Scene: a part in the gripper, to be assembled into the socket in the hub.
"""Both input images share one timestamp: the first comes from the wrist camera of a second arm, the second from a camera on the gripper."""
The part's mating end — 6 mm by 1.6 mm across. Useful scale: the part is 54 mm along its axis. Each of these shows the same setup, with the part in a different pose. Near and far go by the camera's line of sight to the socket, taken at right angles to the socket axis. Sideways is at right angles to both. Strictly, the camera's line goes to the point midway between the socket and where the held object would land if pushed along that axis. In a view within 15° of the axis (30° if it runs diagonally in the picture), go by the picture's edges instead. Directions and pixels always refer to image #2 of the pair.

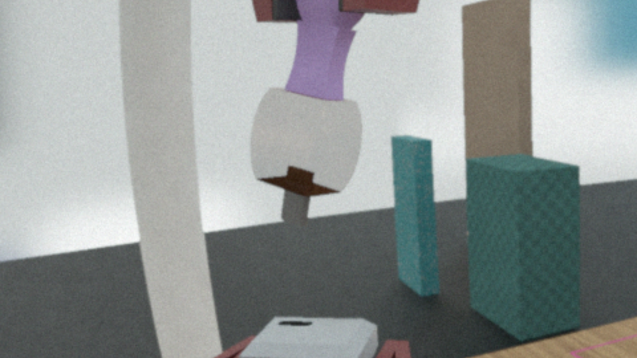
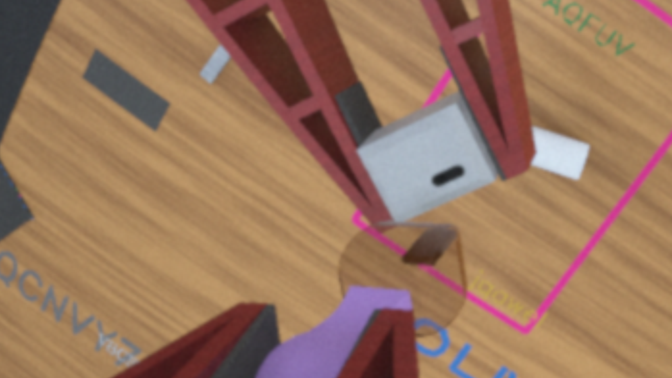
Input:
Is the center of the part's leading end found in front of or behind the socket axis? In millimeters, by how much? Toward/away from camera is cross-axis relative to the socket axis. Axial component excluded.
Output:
2.5 mm behind
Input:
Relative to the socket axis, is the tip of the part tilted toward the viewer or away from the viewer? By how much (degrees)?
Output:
11° toward

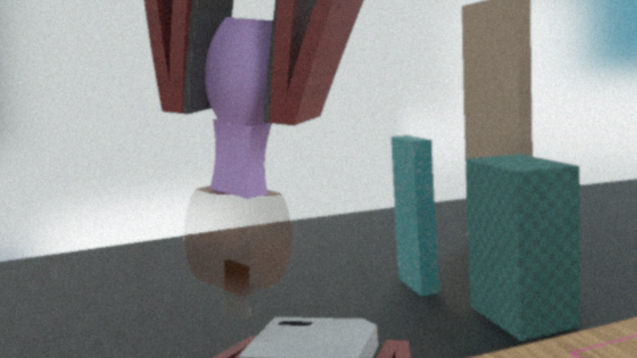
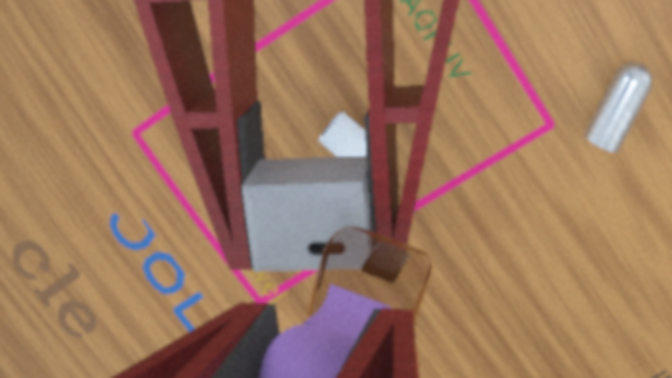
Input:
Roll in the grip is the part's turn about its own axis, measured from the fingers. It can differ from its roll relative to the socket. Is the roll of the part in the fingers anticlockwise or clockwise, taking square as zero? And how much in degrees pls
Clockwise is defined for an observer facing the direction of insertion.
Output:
20° clockwise
